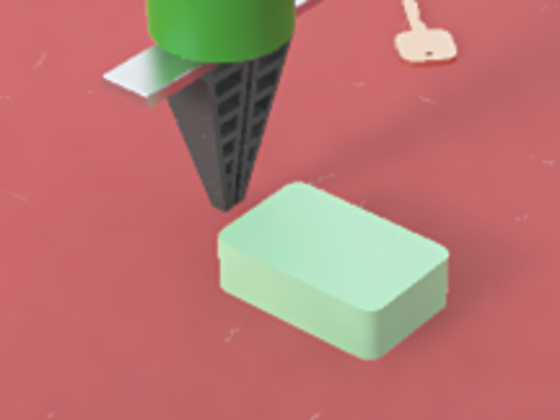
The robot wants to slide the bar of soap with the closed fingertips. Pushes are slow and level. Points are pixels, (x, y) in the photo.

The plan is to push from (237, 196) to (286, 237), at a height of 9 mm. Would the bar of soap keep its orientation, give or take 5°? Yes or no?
Yes
